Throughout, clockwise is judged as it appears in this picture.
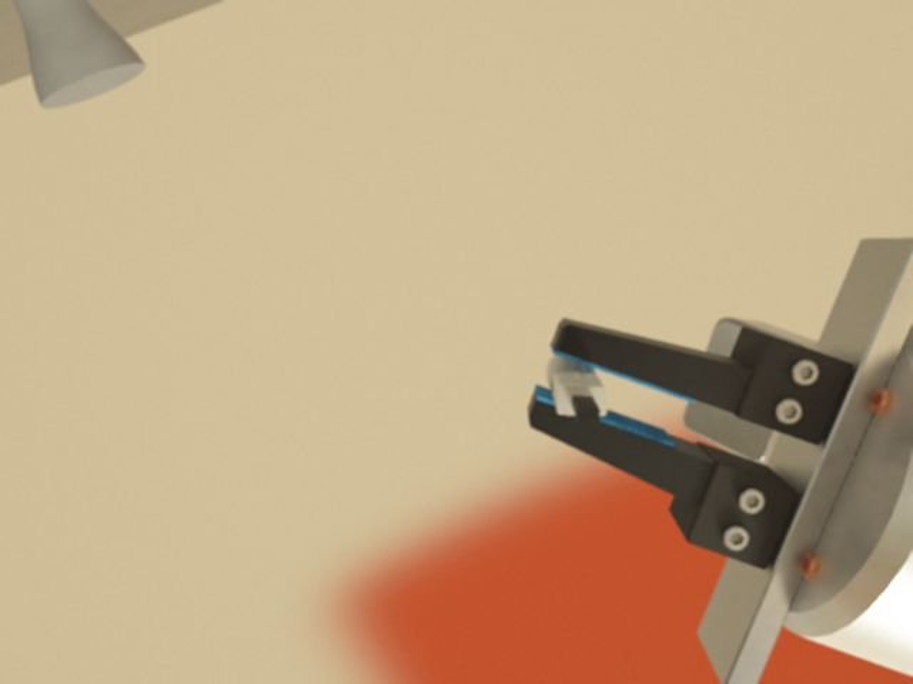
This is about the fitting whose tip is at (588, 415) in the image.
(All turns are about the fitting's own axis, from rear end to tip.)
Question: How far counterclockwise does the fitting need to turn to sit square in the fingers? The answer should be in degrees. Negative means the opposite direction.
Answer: -18
